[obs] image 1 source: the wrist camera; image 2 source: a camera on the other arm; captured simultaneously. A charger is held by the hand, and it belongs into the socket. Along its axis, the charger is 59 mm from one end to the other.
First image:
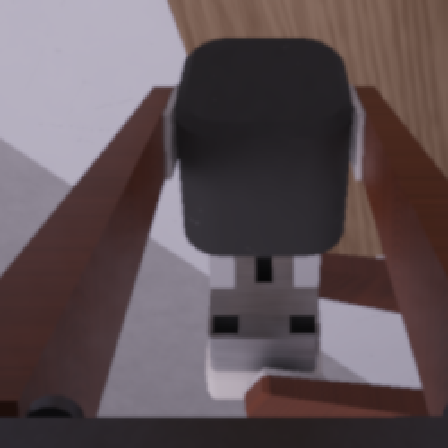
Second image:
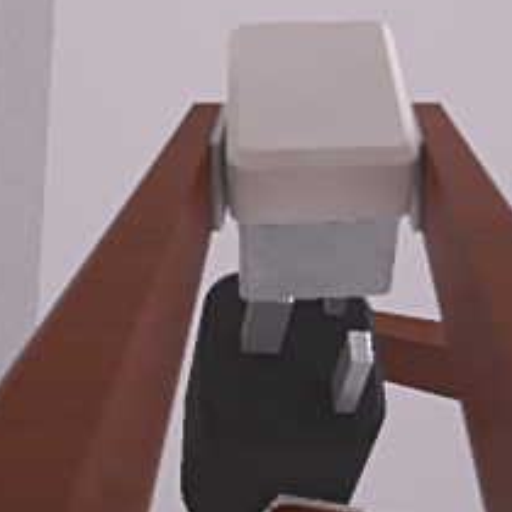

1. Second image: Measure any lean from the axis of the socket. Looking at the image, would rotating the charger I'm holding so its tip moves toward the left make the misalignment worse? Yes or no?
No
